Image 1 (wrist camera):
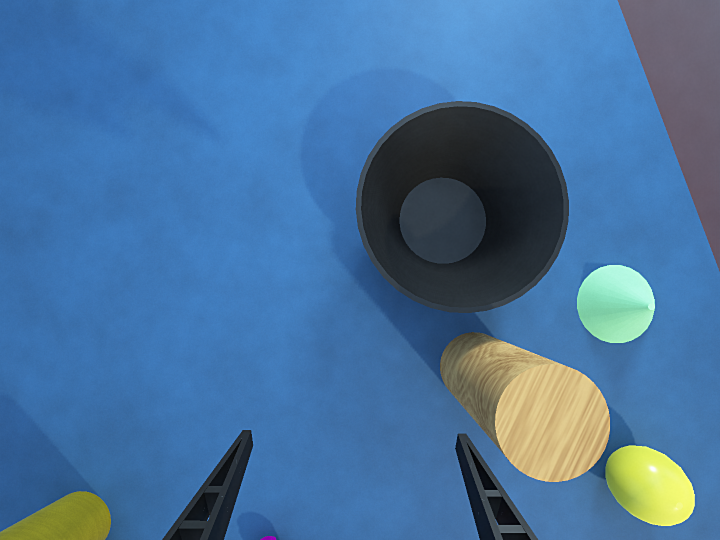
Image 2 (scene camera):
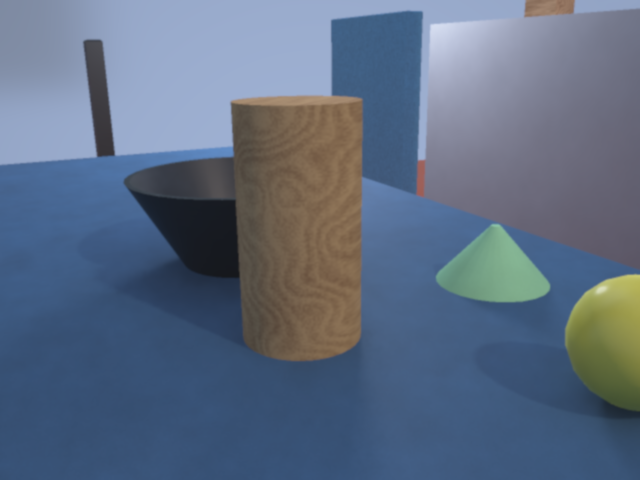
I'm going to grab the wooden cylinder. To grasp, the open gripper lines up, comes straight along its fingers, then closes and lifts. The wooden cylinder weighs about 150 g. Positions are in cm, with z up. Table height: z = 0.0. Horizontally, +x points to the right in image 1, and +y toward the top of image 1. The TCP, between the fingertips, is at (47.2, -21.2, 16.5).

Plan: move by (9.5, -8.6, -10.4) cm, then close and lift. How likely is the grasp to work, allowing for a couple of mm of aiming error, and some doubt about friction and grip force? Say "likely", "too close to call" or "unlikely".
unlikely

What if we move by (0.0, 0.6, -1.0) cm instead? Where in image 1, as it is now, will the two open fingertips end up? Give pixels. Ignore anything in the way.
(261, 404) and (447, 407)

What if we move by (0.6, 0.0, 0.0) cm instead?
(273, 437) and (476, 440)

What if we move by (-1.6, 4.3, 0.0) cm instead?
(201, 295) and (403, 298)

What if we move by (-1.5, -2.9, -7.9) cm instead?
(269, 425) and (385, 427)

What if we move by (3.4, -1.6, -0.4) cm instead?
(362, 482) and (560, 485)

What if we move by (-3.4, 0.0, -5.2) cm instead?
(213, 386) and (350, 388)

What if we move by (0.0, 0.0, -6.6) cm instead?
(293, 376) and (417, 378)

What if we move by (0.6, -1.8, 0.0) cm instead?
(270, 498) and (475, 501)
